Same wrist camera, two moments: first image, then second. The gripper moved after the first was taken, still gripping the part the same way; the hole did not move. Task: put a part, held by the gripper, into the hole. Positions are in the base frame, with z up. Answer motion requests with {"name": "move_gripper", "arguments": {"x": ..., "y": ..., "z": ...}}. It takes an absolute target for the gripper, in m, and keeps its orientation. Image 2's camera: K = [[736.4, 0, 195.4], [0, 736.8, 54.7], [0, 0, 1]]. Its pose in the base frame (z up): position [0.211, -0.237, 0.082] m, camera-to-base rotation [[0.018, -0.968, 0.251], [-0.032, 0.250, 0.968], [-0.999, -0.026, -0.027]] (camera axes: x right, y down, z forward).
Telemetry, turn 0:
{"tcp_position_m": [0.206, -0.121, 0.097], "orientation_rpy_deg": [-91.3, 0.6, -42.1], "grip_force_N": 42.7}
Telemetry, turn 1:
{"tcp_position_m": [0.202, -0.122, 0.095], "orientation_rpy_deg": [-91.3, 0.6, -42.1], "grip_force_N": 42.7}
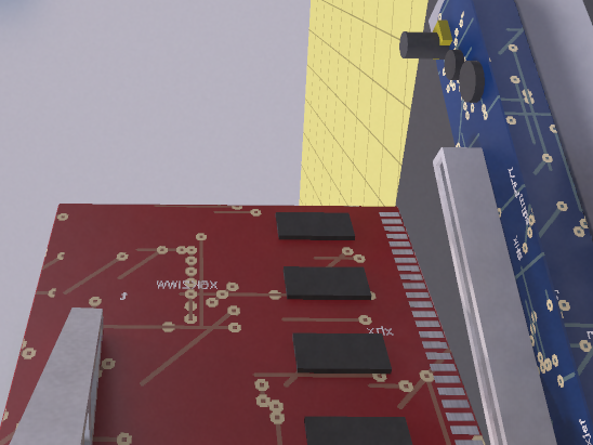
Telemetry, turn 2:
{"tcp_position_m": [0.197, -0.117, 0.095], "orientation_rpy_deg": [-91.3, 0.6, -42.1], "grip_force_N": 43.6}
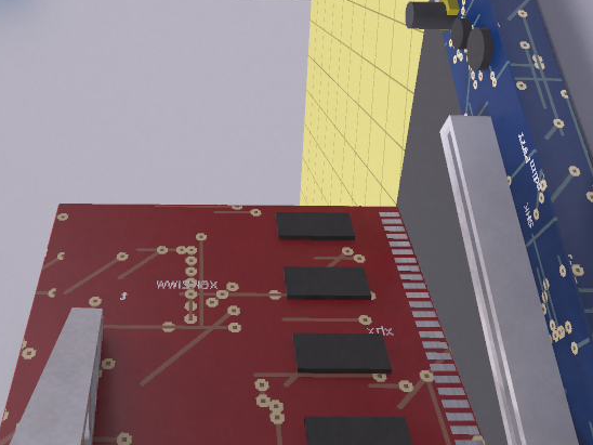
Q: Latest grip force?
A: 43.6 N
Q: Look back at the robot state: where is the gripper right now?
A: [0.197, -0.117, 0.095]
